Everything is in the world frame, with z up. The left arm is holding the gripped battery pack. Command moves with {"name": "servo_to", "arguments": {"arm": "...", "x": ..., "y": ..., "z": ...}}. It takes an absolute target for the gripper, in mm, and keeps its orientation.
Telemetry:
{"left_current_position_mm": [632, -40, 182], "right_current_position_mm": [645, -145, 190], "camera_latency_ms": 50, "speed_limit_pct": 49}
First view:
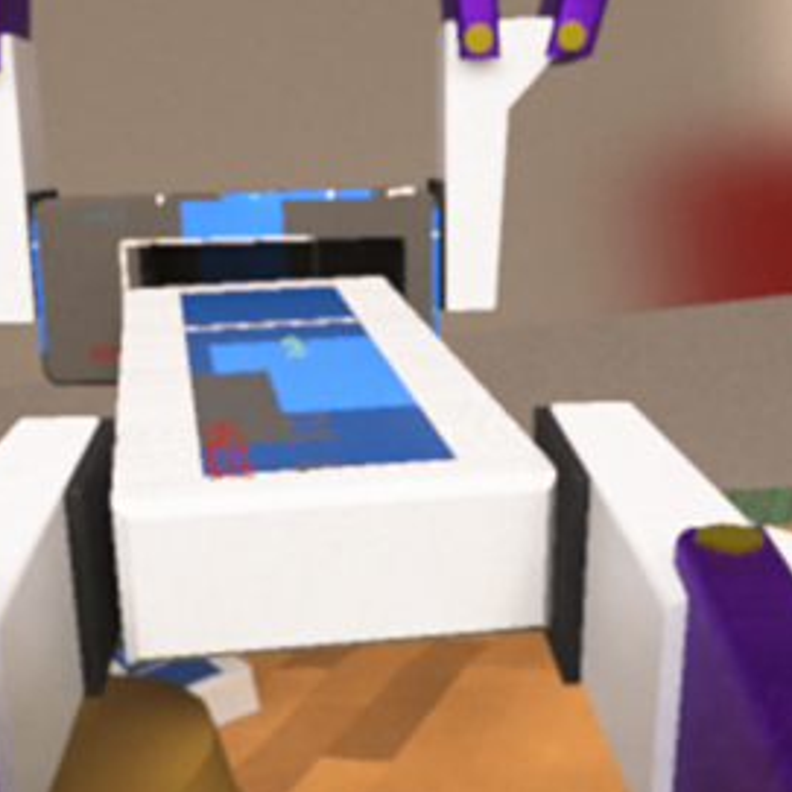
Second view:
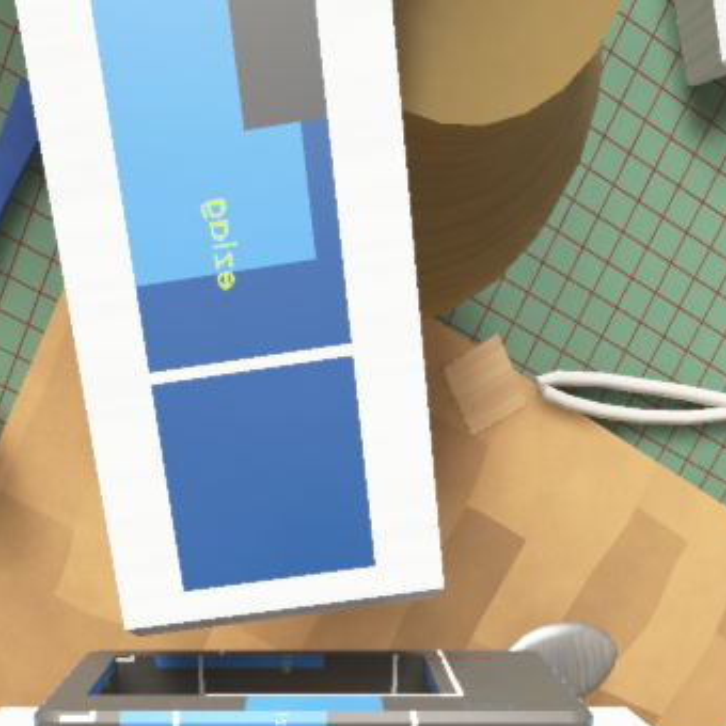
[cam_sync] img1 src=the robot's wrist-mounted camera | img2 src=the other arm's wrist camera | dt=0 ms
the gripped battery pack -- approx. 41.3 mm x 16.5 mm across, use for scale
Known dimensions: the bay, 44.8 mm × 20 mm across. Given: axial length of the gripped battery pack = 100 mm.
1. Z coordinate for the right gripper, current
190
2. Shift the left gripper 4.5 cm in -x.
{"name": "servo_to", "arguments": {"arm": "left", "x": 587, "y": -40, "z": 182}}
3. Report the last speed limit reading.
49%
